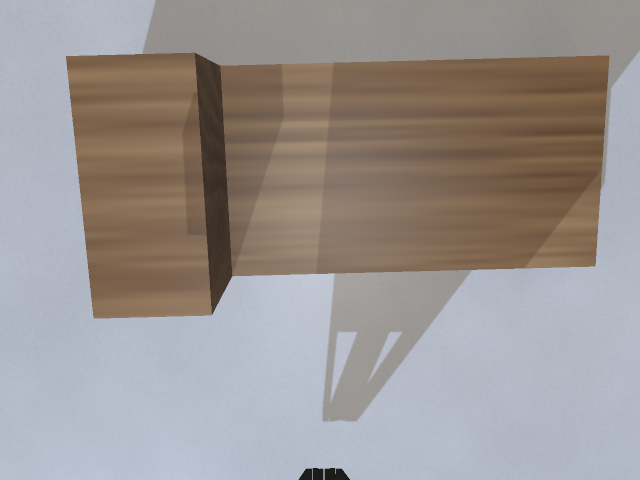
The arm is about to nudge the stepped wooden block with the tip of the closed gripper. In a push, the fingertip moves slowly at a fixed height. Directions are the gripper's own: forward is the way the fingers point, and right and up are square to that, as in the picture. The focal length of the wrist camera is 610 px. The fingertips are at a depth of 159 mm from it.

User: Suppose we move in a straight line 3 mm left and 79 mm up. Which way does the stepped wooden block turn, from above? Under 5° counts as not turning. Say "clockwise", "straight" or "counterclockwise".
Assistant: straight

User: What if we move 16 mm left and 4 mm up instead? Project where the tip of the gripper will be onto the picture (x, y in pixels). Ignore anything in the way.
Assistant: (261, 460)

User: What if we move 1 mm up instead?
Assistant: (323, 471)
